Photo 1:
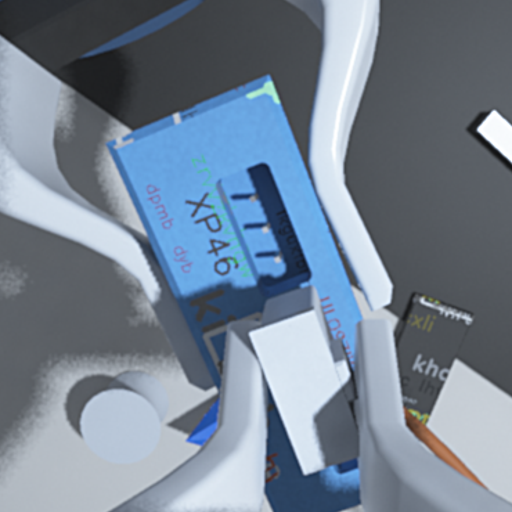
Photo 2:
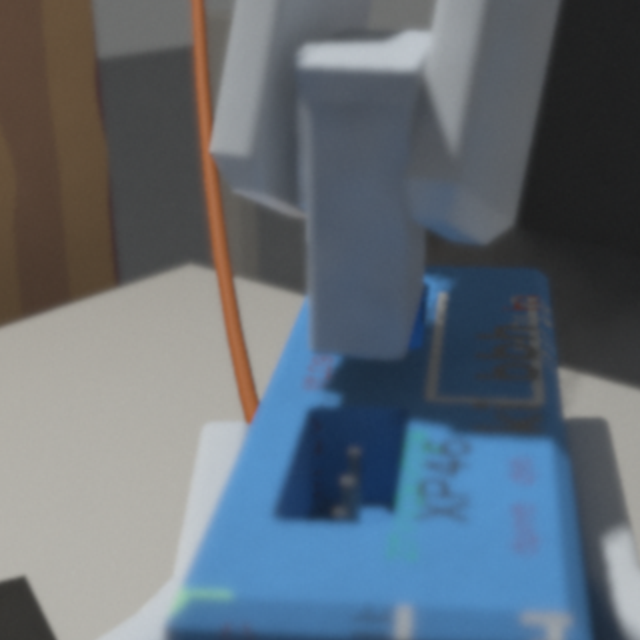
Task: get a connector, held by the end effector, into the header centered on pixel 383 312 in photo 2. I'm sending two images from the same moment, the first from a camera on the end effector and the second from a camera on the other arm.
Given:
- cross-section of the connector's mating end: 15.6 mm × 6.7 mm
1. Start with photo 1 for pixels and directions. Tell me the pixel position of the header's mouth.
(340, 417)

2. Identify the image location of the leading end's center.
(309, 347)

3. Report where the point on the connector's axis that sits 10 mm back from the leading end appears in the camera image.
(309, 370)

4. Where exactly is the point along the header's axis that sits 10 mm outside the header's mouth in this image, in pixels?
(344, 444)

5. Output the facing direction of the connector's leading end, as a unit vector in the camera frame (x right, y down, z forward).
[-0.01, -0.30, 0.96]

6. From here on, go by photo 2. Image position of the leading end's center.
(370, 318)

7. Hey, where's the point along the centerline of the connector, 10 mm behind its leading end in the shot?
(371, 184)

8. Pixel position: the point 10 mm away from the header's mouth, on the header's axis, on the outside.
(383, 194)

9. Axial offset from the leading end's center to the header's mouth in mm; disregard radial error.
4 mm

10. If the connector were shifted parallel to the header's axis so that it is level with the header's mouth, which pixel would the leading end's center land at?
(370, 365)

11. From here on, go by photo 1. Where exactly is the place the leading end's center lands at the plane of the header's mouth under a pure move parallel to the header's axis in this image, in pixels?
(309, 340)

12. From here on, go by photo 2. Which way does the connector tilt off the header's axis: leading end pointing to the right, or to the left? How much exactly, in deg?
1° left

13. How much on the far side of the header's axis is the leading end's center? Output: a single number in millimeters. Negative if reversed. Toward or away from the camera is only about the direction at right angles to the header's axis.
-12

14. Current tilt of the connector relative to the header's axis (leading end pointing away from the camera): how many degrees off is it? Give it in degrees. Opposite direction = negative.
0

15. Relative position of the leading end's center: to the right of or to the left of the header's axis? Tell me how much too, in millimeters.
1 mm left

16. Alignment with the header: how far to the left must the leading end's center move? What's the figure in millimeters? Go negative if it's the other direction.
-1

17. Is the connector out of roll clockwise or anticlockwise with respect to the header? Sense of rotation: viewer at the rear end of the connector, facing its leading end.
clockwise

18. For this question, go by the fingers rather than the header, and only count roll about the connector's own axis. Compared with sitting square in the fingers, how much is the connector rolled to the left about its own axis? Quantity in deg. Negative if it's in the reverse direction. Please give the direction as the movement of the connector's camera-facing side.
-19

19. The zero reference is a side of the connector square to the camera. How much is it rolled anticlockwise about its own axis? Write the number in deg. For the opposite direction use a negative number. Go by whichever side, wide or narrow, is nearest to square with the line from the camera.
-7

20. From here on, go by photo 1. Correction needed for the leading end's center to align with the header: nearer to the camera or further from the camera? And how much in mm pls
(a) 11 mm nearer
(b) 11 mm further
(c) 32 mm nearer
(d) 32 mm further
b

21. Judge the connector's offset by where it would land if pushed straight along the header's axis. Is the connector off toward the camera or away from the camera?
toward the camera
